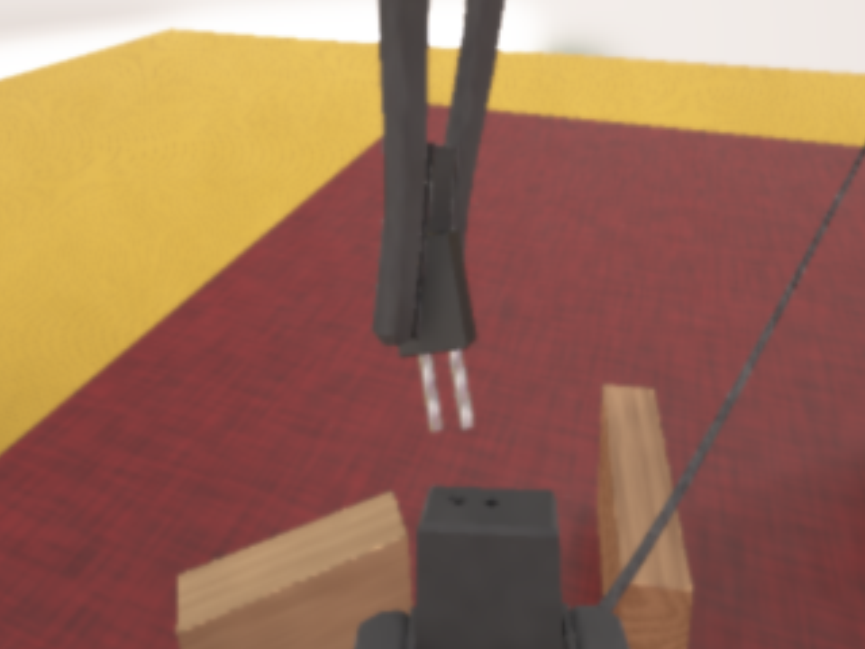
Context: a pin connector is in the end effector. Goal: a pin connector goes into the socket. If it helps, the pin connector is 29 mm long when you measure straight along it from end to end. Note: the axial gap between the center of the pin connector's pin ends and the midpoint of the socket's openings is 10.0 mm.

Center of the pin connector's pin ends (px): (451, 426)
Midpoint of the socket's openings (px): (474, 500)
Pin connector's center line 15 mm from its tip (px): (435, 324)
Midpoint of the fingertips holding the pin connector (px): (418, 333)
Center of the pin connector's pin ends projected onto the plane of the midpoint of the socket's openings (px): (451, 499)
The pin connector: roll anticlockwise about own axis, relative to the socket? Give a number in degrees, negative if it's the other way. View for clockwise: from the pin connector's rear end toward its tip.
-12
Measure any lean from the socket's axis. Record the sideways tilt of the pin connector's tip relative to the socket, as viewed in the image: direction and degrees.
Right, 10°
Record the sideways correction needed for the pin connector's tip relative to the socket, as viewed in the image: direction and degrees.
Left, 10°
